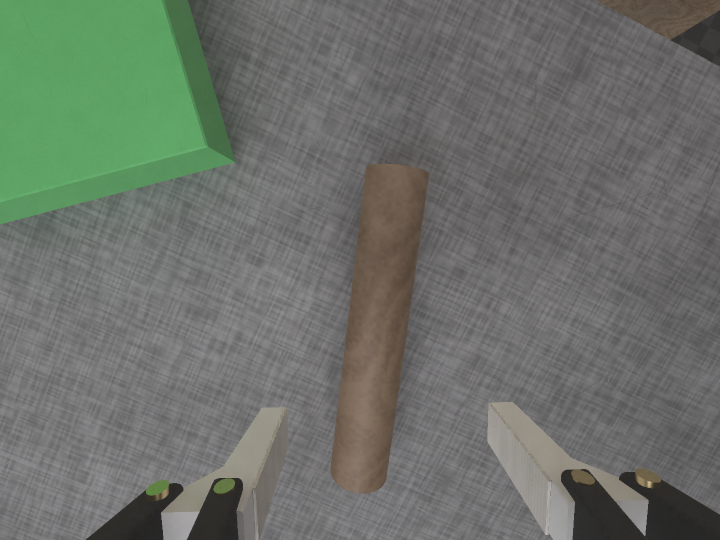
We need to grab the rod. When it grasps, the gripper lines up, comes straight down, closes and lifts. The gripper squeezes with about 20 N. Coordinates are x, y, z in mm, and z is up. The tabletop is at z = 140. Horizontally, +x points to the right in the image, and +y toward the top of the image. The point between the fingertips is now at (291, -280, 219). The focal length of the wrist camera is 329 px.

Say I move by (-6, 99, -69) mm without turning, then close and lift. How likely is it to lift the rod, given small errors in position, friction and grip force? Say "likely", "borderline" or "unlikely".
borderline

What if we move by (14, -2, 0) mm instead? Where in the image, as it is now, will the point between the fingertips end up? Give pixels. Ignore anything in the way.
(428, 428)

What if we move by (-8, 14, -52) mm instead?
(362, 338)
